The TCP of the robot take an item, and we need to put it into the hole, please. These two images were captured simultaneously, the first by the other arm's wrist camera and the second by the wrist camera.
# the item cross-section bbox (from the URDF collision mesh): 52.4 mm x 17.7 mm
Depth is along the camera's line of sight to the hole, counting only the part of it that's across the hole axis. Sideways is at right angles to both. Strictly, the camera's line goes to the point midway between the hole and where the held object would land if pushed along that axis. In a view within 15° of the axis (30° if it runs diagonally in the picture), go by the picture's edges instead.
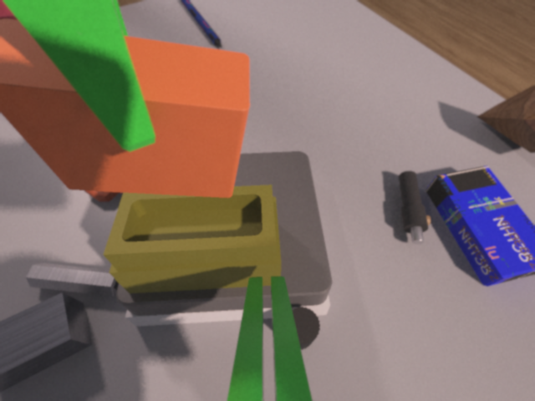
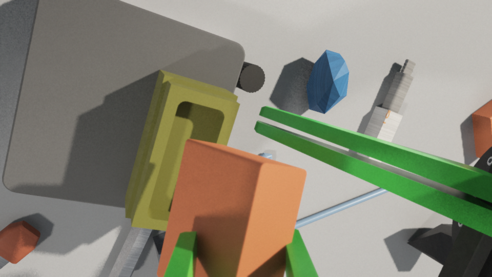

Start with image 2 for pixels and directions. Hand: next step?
Tilt the item's back end 18 degrees to the left, pivoting on its leading end. Shift the item 4 mm to the right and 6 mm nearer to the camera. Then slide it straight in.

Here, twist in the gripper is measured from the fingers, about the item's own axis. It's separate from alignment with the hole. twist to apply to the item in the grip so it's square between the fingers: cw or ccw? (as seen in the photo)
ccw

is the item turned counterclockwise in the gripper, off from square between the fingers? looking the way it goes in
no
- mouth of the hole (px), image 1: [194, 216]
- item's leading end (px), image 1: [156, 171]
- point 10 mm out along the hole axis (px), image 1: [189, 202]
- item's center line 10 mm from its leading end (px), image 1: [152, 155]
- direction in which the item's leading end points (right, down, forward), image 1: [-0.20, 0.42, 0.89]
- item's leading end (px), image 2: [192, 208]
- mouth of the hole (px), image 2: [185, 165]
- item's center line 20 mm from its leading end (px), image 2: [219, 226]
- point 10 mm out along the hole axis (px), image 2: [189, 173]
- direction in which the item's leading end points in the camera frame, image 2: [-0.57, -0.14, 0.81]
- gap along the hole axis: 28 mm
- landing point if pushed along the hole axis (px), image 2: [181, 180]
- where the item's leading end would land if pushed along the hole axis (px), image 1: [176, 217]

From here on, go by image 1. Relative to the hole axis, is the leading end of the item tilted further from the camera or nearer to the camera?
further

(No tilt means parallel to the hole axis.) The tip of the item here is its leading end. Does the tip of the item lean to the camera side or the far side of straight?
It leans to the far side, by 17°.
